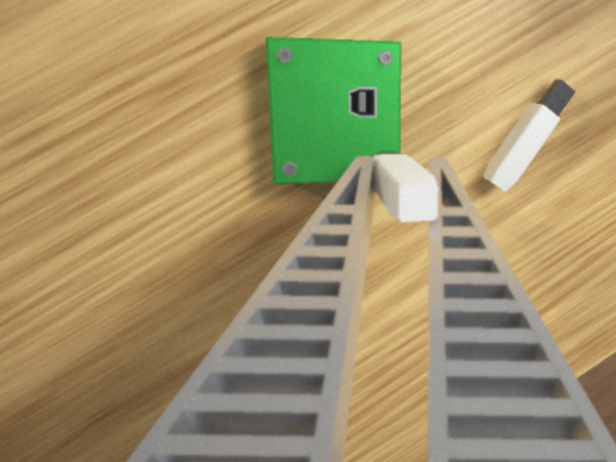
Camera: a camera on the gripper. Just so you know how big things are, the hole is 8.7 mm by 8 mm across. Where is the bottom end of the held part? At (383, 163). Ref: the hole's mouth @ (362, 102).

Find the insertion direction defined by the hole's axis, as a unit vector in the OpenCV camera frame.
[-0.25, -0.22, 0.94]
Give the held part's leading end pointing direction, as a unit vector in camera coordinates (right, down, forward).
[-0.26, -0.22, 0.94]
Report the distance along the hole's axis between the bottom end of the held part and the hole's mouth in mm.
Unclear from nearly end-on: probably 0 to 17 mm. A side view would settle it.
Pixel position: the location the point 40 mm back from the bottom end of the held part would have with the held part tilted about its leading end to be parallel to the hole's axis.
(411, 196)
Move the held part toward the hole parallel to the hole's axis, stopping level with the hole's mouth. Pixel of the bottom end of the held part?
(376, 156)
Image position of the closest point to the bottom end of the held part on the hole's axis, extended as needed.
(368, 105)
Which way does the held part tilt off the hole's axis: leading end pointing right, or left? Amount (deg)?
0°
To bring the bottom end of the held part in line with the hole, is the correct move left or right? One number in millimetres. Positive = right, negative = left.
-4
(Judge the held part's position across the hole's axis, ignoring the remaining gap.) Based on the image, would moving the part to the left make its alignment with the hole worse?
No
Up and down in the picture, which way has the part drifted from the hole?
Down
